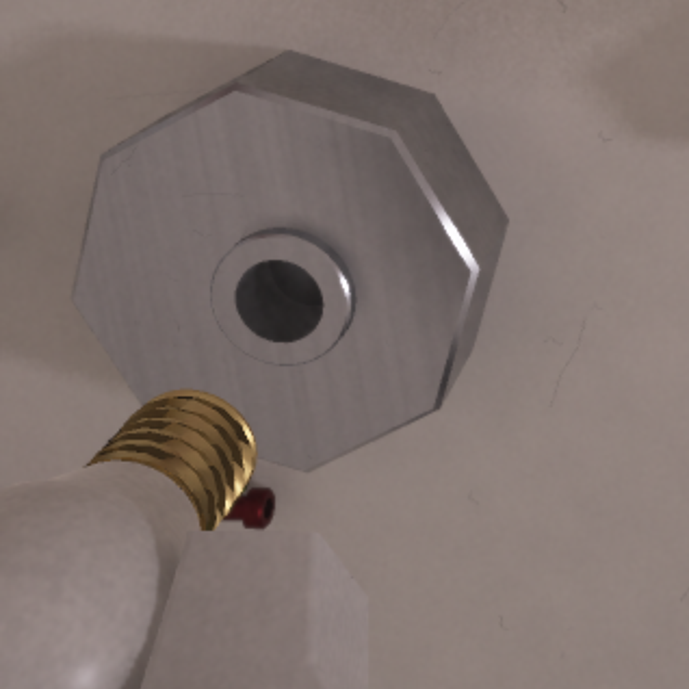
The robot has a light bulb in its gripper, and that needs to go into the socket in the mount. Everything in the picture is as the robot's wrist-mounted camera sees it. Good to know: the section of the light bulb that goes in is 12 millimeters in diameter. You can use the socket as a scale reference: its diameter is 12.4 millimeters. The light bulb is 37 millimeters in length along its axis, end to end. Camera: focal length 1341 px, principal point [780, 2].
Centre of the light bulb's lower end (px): [194, 446]
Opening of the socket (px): [279, 301]
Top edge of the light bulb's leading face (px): [188, 387]
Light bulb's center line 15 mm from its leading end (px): [107, 550]
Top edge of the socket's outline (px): [275, 259]
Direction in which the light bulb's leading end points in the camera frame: [0.03, -0.22, 0.97]
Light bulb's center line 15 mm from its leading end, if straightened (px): [107, 548]
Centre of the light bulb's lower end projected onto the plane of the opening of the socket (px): [411, 194]
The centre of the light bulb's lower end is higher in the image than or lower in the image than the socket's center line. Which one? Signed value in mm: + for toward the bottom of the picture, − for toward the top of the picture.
-16
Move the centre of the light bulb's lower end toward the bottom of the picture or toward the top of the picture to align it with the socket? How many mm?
16 mm down
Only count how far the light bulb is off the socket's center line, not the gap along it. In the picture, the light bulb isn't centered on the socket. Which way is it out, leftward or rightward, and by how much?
Rightward, 19 mm
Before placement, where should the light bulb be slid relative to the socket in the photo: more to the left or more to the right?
It should be slid more to the left.
